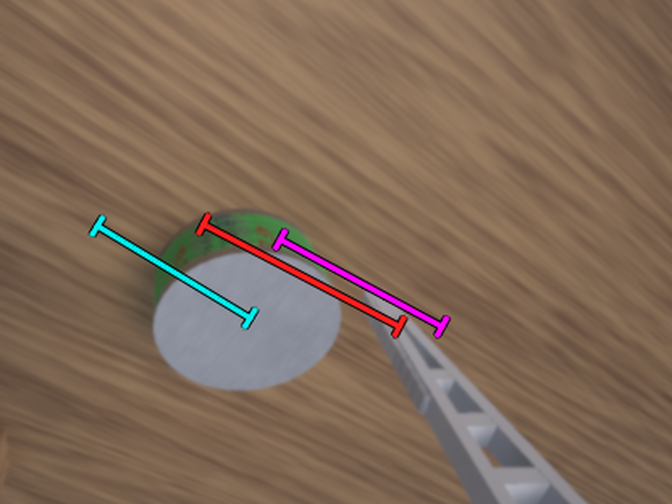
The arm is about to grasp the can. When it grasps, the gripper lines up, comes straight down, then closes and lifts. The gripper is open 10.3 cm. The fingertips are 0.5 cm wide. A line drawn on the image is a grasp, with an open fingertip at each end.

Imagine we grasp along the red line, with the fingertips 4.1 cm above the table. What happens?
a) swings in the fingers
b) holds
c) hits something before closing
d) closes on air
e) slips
d
